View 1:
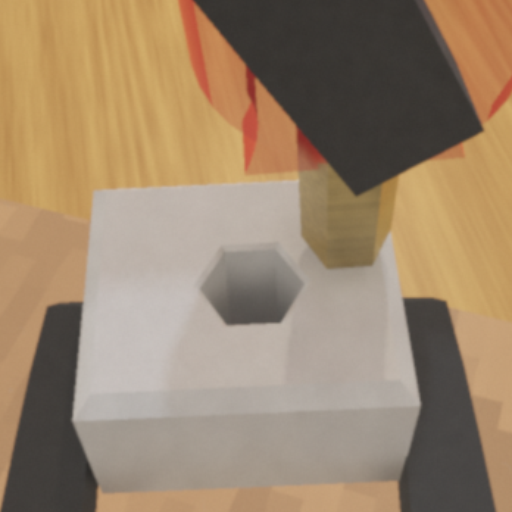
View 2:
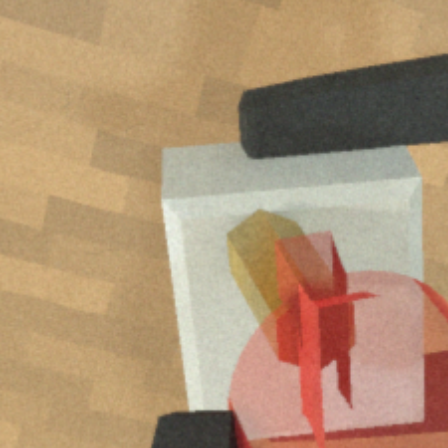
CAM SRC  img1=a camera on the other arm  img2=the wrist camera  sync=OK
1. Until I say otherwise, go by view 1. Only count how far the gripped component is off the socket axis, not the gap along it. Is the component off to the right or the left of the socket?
It's off to the right.
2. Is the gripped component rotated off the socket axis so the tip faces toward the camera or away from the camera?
away
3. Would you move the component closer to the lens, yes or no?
Yes
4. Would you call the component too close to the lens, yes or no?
No
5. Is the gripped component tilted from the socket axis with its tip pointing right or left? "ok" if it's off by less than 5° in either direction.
ok
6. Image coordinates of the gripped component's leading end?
(345, 234)
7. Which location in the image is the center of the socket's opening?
(251, 283)
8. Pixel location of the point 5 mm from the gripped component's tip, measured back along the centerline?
(347, 211)
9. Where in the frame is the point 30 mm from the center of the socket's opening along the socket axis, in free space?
(241, 52)
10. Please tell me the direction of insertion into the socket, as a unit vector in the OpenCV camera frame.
[0.04, 0.59, 0.80]
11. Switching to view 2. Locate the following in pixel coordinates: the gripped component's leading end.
(261, 244)
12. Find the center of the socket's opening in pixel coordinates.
(310, 316)
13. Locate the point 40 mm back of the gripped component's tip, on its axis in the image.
(380, 436)
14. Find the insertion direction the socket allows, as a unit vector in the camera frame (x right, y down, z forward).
[-0.12, -0.52, 0.85]
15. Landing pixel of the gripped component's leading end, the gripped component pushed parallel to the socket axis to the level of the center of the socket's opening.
(261, 241)
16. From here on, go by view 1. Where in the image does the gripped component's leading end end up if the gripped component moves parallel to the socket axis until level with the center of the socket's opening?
(345, 240)
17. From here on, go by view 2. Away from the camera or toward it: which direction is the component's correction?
Away from the camera.
